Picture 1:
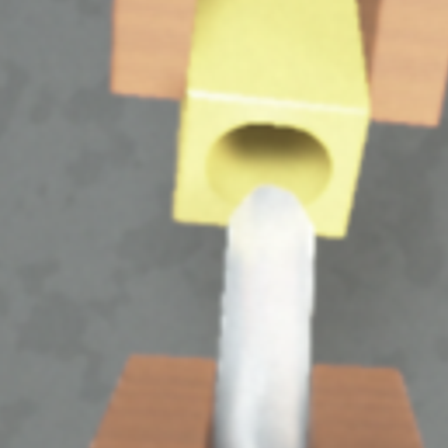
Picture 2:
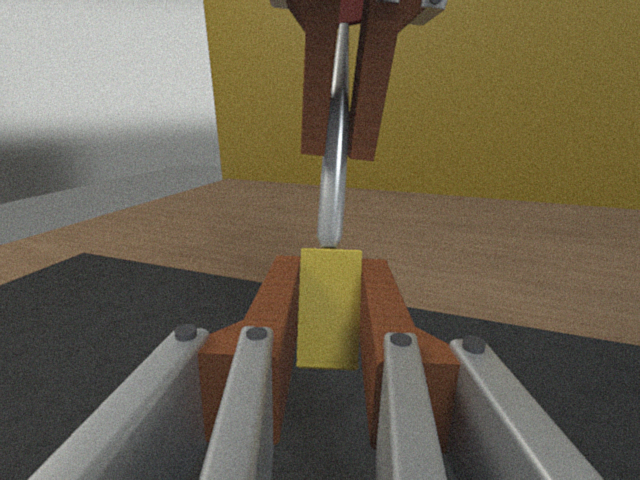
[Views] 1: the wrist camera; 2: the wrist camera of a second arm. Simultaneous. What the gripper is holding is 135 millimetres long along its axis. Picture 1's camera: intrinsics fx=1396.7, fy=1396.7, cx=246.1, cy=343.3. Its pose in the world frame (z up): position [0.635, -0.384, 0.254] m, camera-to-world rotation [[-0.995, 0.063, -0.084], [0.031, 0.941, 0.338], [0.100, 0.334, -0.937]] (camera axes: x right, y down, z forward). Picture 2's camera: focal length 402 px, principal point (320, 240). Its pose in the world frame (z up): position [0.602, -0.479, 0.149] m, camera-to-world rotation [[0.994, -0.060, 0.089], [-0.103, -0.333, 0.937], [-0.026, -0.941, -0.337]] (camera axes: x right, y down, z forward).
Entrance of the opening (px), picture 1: (268, 168)
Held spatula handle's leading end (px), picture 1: (273, 200)
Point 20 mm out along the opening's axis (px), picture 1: (272, 279)
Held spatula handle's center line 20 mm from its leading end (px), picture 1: (265, 337)
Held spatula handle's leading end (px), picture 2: (328, 247)
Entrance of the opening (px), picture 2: (331, 249)
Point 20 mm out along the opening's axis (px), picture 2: (333, 193)
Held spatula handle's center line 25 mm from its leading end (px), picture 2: (333, 182)
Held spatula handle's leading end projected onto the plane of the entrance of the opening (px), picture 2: (328, 250)
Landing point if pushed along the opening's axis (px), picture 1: (272, 196)
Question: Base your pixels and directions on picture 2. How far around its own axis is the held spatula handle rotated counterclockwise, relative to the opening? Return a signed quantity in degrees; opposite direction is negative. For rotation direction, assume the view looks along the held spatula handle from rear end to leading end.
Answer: -18.0
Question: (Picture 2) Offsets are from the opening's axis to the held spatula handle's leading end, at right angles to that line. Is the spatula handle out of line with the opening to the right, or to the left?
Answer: left
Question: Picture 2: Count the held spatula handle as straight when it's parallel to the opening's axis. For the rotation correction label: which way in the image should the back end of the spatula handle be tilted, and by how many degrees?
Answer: Left, 1.9°
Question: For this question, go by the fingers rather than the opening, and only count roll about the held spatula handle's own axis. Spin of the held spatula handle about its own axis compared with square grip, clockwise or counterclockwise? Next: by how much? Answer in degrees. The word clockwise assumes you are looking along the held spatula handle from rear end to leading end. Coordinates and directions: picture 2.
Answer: Clockwise, 23.4°
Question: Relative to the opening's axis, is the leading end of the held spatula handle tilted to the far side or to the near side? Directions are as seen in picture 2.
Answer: Near side
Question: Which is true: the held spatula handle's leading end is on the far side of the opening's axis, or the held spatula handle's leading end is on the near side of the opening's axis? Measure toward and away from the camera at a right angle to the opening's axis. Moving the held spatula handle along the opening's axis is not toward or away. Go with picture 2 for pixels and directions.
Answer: Far side
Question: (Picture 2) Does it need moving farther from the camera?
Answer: No.
